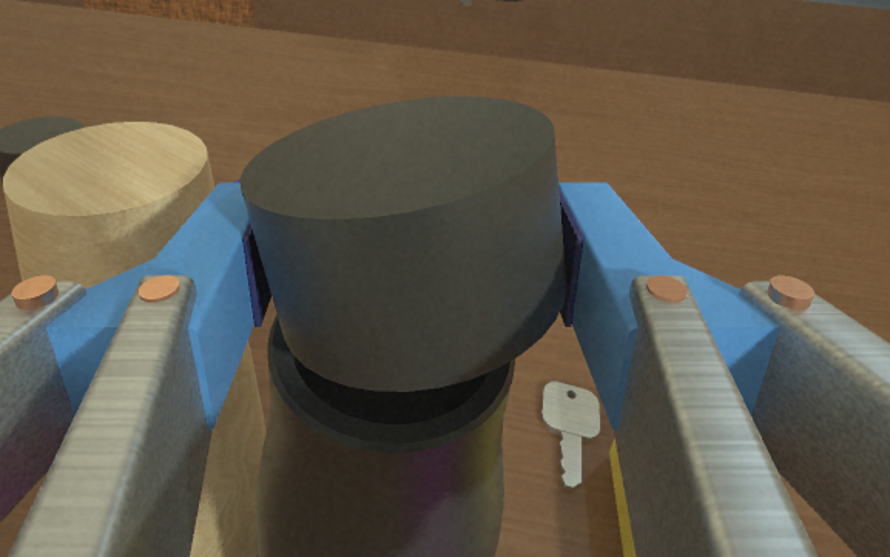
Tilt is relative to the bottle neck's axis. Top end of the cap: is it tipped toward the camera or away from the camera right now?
away
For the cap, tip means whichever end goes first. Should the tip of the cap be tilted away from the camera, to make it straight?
Yes
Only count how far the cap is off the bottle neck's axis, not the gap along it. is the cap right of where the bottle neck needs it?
yes
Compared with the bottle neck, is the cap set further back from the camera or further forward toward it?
Further back
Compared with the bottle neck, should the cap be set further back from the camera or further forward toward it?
Further forward
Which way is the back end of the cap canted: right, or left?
It's canted left.
